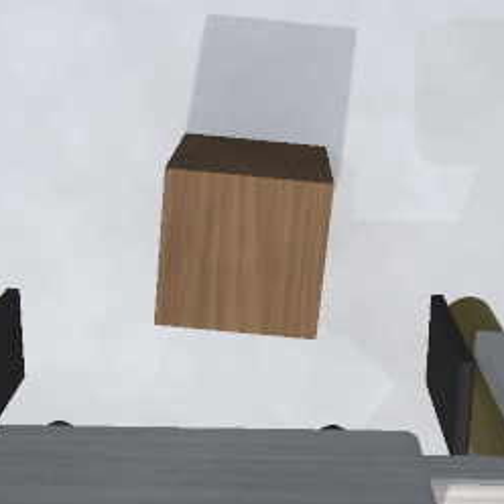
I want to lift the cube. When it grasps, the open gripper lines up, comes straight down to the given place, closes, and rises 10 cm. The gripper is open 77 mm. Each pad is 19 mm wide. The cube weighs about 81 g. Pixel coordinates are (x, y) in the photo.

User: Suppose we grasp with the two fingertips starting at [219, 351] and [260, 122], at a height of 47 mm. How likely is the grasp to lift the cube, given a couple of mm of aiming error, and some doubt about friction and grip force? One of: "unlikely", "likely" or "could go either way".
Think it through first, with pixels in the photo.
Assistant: Way in: clear.
The fingers overlap it by 5 mm from their tips.
Width at the pads: 51 mm
Once gripped, the pads press on it head-on.
Weight: about 81 g
Center of mass: [246, 229], 2 mm horizontally from the middle of where it's gripped
The pads can hold that.
Answer: likely
